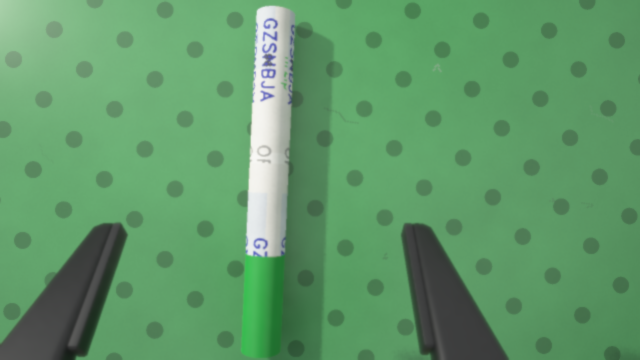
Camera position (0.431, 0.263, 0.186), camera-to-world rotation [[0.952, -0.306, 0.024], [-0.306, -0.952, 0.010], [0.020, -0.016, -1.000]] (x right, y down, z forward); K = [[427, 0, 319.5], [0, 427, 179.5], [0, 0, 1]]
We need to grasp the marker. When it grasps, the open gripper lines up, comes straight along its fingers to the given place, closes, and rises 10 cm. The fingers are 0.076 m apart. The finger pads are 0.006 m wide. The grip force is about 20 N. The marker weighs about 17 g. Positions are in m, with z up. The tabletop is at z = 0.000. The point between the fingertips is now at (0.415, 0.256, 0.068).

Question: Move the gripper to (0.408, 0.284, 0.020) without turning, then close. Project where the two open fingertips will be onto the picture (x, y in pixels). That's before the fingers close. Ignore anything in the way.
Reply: (140, 152) and (336, 153)

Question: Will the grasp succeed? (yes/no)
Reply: no

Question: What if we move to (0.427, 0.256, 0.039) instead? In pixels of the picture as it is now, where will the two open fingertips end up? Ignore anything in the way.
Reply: (193, 209) and (415, 210)

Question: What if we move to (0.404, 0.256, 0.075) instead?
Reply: (71, 244) and (365, 244)

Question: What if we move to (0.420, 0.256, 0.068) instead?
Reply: (142, 223) and (418, 223)

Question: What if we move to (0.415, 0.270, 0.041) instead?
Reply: (148, 181) and (372, 181)

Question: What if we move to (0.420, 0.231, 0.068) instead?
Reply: (170, 310) and (447, 309)

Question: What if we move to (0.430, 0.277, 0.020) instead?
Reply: (198, 153) and (394, 154)

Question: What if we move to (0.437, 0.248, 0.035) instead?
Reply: (232, 222) and (446, 222)

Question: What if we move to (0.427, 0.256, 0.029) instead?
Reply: (202, 207) and (409, 208)
